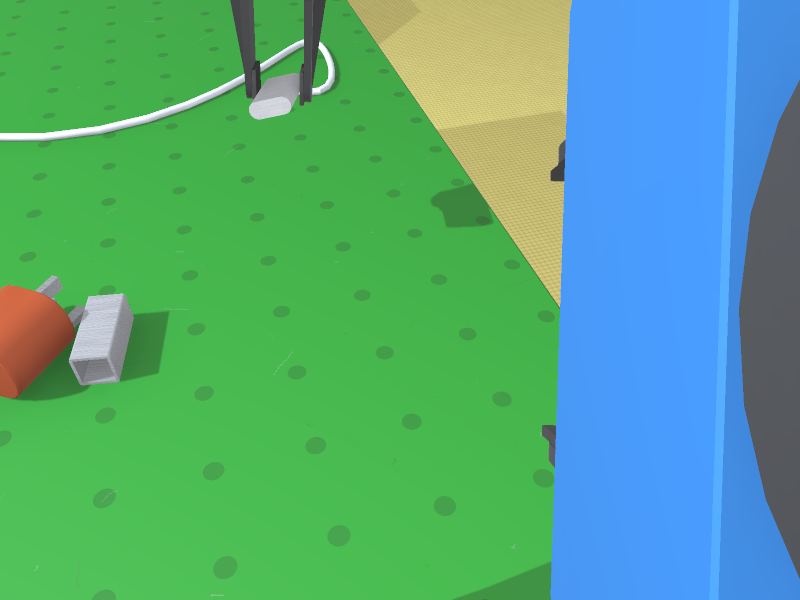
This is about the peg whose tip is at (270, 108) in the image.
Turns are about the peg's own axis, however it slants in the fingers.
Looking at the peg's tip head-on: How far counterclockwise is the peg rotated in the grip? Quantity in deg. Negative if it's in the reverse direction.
17

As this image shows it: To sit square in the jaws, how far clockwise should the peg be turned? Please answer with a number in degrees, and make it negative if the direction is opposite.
17
